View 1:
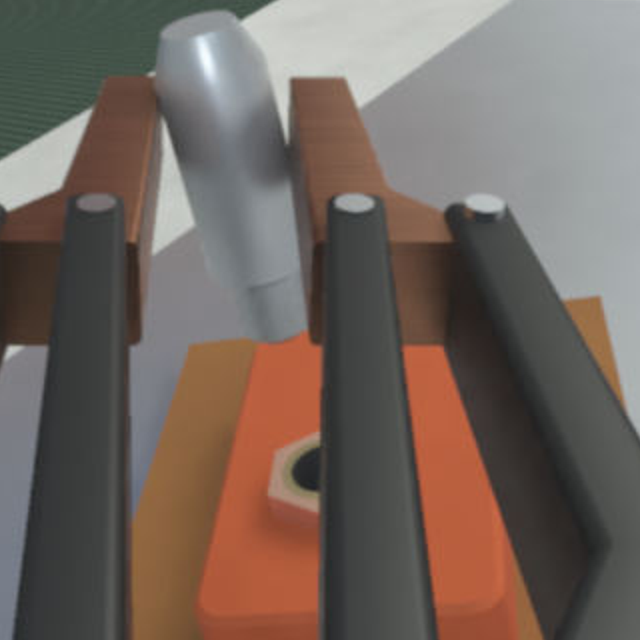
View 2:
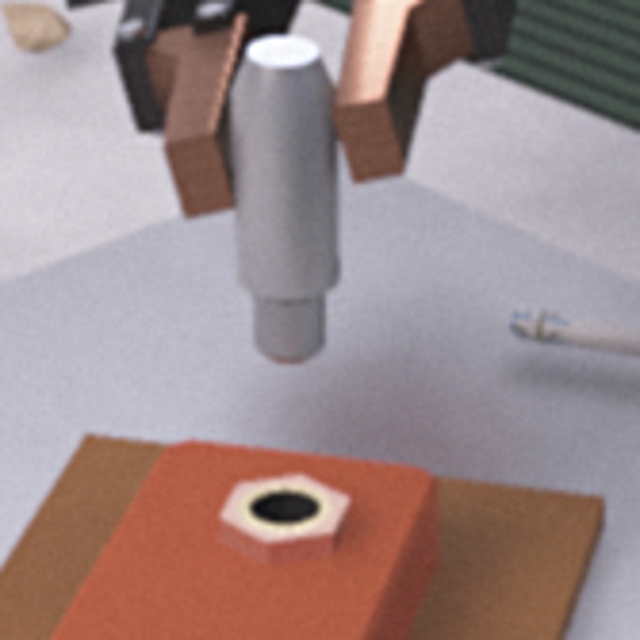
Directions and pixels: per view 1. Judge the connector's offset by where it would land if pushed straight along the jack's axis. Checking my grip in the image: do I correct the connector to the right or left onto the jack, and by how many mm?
Right, 1.4 mm
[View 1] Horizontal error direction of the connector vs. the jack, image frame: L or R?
L
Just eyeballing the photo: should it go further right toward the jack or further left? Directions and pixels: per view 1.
It should go further right.
